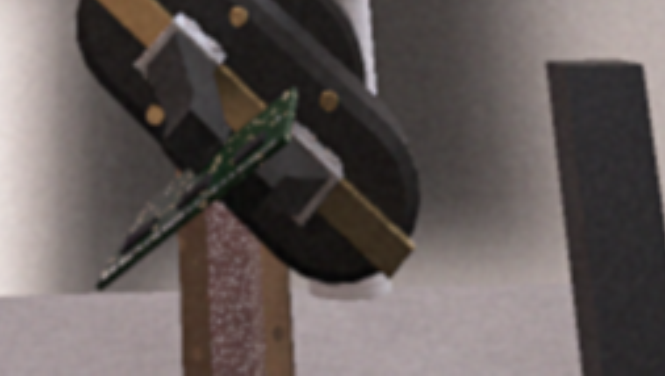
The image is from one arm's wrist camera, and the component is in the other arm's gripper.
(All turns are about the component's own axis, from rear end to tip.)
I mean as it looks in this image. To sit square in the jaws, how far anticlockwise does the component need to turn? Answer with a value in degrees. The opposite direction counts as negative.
12
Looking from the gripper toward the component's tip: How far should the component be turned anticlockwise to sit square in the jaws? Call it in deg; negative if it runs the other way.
-12
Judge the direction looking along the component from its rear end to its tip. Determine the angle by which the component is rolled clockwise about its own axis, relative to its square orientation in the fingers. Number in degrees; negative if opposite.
-12
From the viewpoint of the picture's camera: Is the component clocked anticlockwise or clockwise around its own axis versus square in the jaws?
Clockwise
